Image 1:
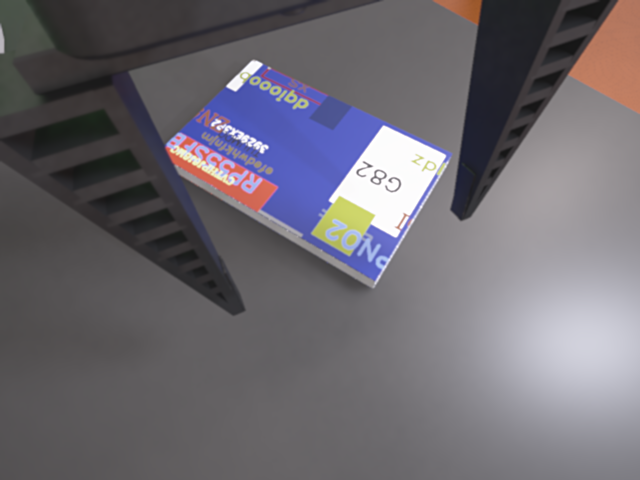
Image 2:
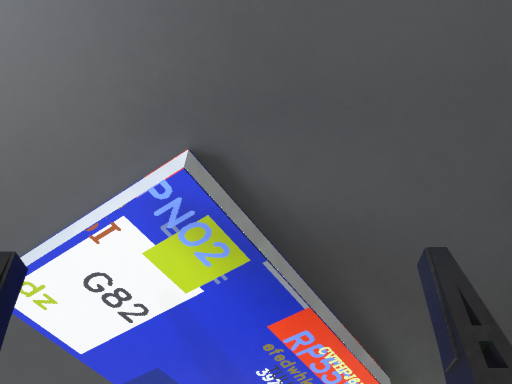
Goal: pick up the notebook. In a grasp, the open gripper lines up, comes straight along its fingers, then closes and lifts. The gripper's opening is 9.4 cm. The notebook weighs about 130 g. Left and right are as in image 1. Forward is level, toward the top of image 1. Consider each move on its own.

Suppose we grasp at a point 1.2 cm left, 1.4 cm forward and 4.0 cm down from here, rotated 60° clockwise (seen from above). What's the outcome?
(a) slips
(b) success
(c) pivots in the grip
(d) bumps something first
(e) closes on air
d

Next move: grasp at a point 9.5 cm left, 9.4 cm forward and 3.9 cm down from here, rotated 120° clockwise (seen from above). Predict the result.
It slips out as the fingers close.
